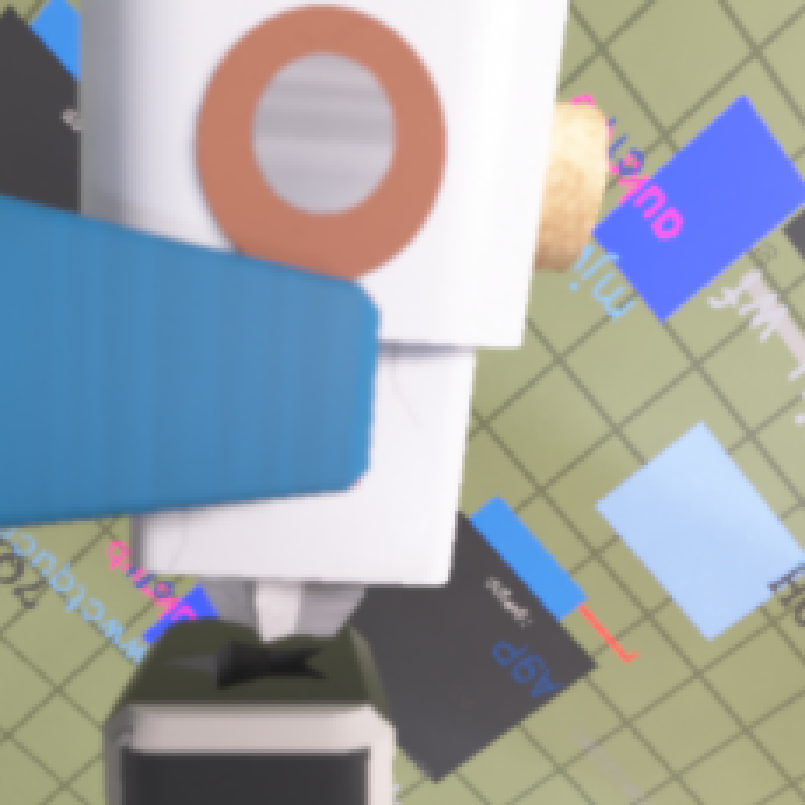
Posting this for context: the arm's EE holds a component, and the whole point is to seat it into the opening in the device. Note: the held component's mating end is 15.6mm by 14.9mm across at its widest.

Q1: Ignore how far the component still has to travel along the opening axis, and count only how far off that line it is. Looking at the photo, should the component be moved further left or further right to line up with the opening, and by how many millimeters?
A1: Further left, 2.6 mm
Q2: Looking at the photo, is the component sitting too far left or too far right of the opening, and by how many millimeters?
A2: Too far right, 2.6 mm
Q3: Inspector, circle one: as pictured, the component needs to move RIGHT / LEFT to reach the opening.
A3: Left
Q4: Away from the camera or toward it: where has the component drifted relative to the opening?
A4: Toward it
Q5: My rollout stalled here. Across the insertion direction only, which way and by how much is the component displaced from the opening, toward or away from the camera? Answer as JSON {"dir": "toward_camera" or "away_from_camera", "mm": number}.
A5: {"dir": "toward_camera", "mm": 7.8}
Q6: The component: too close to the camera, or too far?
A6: Too close
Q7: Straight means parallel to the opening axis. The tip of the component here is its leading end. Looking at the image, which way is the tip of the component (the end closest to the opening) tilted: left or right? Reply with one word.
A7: left
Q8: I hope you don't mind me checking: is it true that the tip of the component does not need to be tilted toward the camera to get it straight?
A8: No
